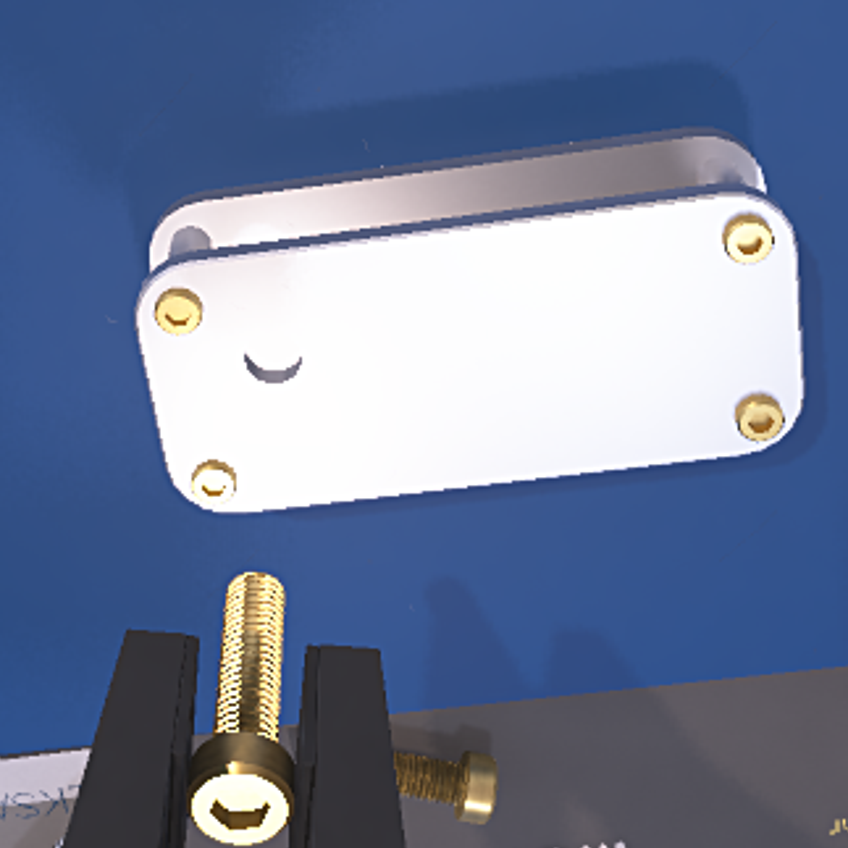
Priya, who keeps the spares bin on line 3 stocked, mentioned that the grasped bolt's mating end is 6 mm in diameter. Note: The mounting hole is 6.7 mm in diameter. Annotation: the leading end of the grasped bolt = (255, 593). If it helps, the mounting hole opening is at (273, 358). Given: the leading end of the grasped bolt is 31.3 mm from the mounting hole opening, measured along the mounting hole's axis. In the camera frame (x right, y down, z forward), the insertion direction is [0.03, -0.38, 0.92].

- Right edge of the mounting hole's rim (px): (302, 361)
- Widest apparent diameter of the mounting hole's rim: 58 px
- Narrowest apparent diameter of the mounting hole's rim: 50 px
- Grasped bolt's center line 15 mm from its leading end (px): (247, 704)
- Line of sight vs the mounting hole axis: 31°
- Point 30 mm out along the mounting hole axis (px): (260, 515)
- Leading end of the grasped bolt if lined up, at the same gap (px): (260, 524)
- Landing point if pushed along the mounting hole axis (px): (269, 420)
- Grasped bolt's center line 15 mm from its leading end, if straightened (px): (247, 699)
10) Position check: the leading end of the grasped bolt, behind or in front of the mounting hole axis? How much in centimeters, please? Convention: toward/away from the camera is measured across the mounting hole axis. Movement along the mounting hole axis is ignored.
0.83 cm behind
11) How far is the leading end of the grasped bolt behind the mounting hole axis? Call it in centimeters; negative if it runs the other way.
0.83
